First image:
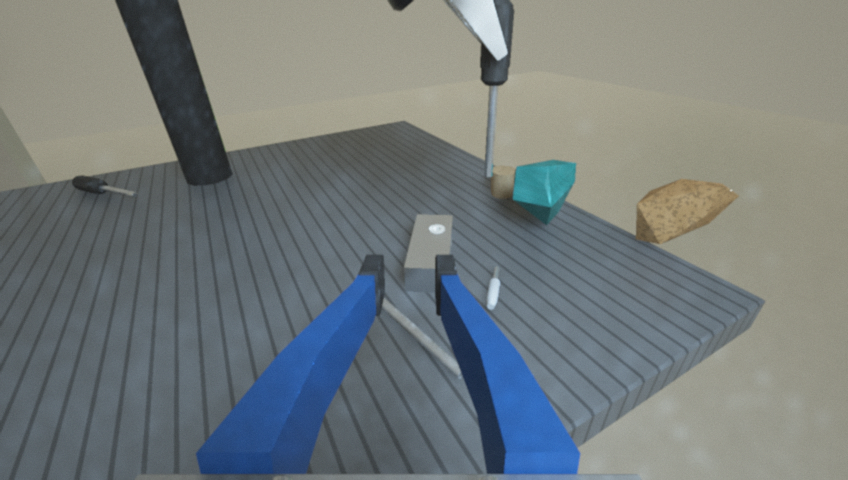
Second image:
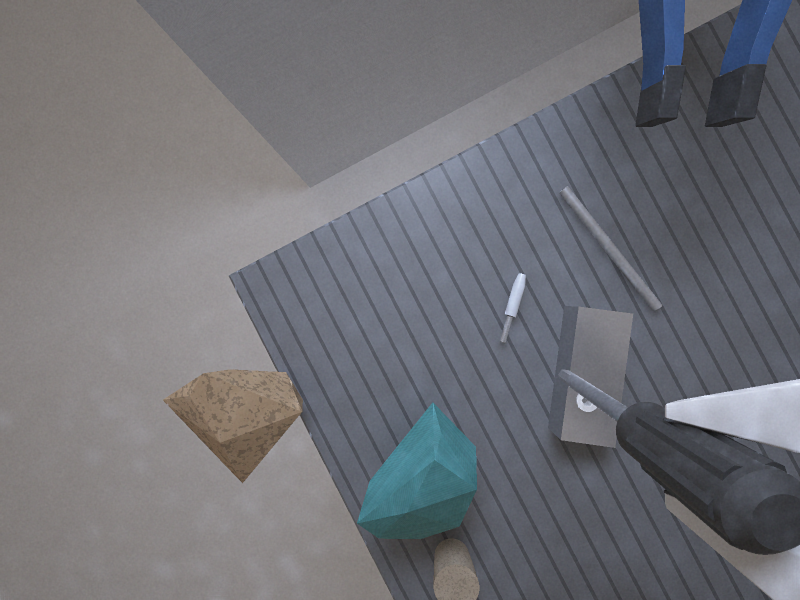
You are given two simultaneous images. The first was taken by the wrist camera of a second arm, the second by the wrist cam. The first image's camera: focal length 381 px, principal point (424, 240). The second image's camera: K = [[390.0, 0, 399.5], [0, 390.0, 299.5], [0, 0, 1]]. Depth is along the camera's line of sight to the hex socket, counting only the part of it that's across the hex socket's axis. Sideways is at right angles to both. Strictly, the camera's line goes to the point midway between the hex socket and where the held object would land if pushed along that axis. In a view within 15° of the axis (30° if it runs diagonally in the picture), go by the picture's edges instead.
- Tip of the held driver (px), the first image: (488, 176)
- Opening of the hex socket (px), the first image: (436, 228)
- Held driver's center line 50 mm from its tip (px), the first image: (492, 100)
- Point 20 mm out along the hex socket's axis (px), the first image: (436, 206)
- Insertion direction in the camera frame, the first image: [0.03, 0.84, 0.54]
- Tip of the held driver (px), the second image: (564, 375)
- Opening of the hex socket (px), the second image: (588, 401)
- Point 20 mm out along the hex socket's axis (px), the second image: (604, 410)
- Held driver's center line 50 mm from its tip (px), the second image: (622, 414)
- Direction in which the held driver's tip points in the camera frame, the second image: [0.05, -0.06, 1.00]
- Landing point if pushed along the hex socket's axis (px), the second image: (527, 356)
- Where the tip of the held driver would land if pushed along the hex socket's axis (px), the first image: (483, 243)
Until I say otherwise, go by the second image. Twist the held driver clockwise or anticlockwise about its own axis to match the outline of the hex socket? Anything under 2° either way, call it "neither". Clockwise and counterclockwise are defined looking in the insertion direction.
Clockwise
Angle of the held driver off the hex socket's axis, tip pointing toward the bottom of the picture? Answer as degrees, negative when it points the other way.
-3
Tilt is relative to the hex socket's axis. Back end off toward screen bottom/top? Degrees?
Toward screen bottom, 3°
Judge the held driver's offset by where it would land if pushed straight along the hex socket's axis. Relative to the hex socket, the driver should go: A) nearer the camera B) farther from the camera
B
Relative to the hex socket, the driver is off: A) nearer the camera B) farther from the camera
A
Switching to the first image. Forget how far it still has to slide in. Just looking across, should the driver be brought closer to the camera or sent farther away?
farther away
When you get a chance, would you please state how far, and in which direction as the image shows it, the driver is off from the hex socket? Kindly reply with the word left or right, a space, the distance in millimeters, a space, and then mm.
right 37.7 mm
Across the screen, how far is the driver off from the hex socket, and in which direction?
37.7 mm to the right
